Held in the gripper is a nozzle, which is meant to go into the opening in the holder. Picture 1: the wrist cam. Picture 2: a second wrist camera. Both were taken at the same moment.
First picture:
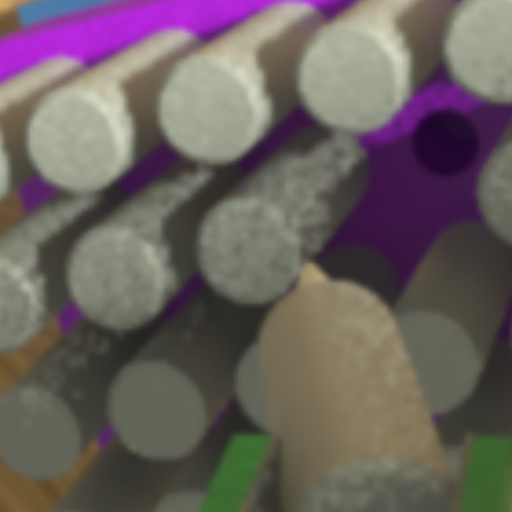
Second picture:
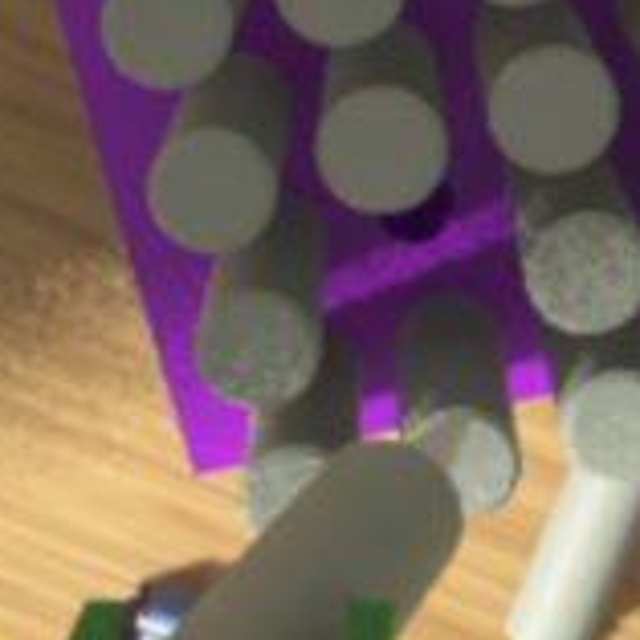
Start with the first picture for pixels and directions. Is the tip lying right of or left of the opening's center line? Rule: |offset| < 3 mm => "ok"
left

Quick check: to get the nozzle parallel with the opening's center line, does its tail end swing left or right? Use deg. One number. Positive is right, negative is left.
-18

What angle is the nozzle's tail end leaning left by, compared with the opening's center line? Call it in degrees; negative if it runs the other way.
-18

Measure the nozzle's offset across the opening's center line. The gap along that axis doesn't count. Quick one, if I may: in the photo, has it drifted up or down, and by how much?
Up, 2 mm

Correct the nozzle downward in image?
Yes

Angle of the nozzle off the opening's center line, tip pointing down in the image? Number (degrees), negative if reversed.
-1
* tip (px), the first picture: (309, 270)
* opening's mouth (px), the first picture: (445, 143)
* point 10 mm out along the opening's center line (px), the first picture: (433, 159)
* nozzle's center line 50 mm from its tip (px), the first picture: (354, 445)
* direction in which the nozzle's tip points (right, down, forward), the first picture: [-0.25, -0.31, 0.92]
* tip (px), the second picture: (465, 415)
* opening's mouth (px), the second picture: (415, 206)
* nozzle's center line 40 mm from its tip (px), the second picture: (334, 579)
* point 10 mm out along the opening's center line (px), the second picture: (416, 227)
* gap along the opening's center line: 71 mm
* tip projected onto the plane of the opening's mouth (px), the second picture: (443, 221)
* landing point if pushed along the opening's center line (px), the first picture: (420, 129)
